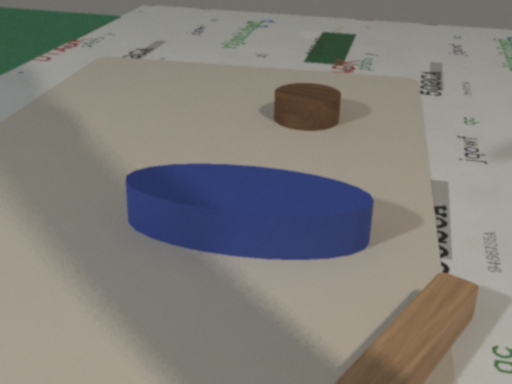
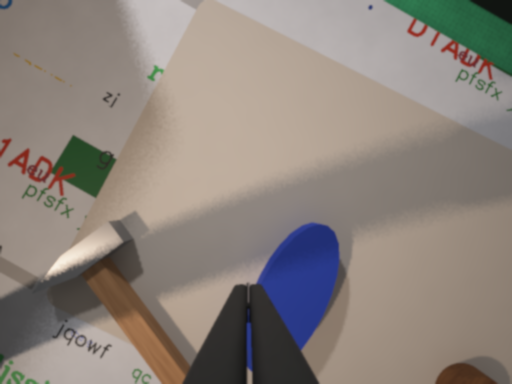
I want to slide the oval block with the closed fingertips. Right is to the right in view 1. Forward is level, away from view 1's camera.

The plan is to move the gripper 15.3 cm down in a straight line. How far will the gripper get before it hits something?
All the way
